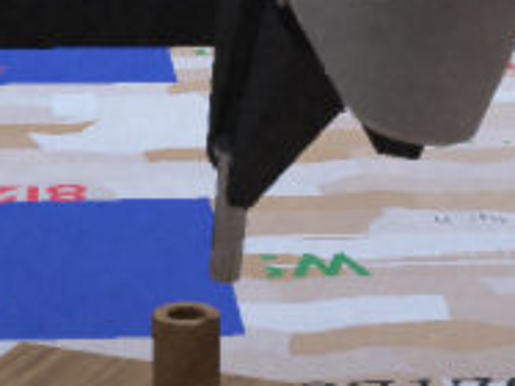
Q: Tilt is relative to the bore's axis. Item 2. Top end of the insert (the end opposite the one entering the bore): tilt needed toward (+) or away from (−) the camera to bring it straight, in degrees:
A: -17°
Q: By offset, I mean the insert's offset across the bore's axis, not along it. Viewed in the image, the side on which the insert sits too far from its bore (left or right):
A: Right
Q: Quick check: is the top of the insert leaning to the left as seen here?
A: No.
